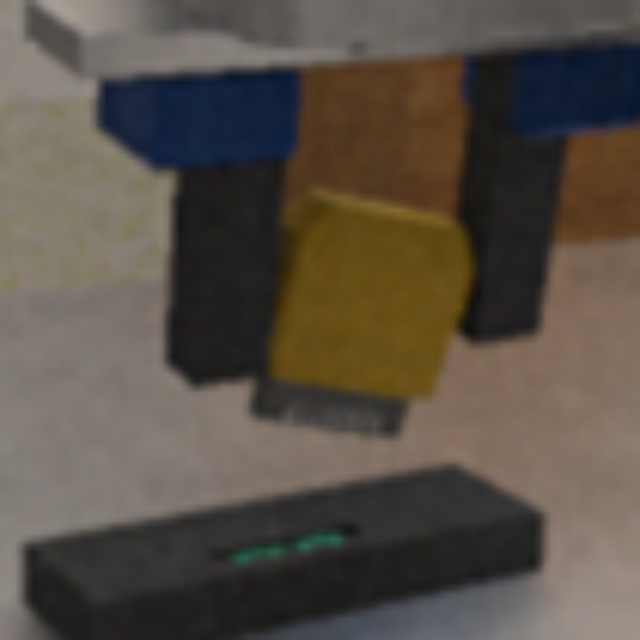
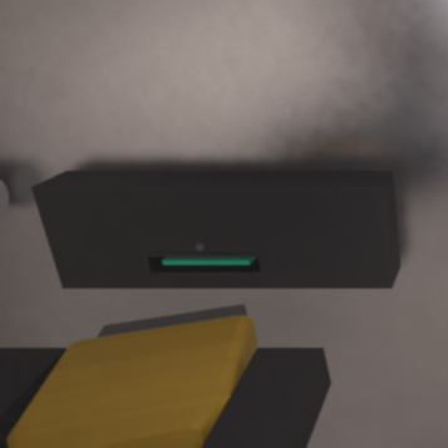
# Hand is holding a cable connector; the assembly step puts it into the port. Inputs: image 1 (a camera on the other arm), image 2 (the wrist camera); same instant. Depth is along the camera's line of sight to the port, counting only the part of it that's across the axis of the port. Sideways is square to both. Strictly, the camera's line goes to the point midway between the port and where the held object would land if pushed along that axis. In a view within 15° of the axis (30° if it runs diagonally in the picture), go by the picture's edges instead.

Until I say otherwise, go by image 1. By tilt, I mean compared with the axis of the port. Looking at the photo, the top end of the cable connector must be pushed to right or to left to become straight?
left
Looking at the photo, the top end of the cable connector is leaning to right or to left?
right
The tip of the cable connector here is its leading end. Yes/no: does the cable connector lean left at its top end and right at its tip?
no
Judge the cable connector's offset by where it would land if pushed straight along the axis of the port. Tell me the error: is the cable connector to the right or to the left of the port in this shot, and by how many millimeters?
To the right, 5.4 millimeters
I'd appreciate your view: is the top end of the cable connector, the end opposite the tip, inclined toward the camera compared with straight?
No
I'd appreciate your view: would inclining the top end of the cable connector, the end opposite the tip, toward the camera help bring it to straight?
Yes
